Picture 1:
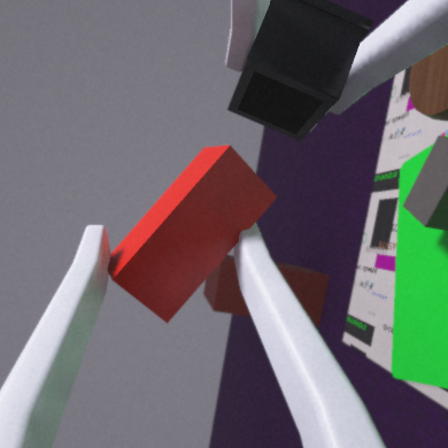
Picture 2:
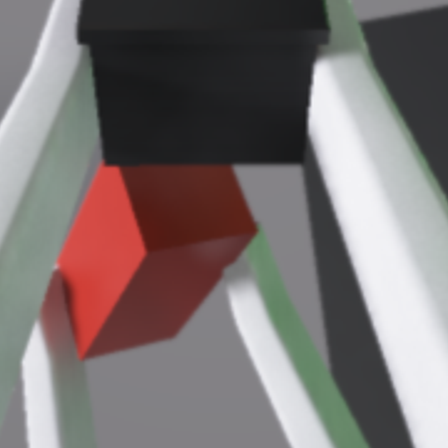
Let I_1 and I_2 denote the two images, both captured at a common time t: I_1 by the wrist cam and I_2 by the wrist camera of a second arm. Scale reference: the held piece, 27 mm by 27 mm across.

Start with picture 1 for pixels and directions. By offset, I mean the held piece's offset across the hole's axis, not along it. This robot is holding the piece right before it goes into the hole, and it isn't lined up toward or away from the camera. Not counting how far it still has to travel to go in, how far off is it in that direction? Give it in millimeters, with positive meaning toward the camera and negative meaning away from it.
-2 mm

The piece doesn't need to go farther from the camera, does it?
No, it doesn't.

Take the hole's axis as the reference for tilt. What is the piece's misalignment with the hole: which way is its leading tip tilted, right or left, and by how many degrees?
Right, 20 degrees

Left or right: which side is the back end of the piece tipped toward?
Left

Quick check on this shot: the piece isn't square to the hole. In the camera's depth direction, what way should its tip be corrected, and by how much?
Away from the camera, 6°

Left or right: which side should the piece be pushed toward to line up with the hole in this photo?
right

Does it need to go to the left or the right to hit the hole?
right
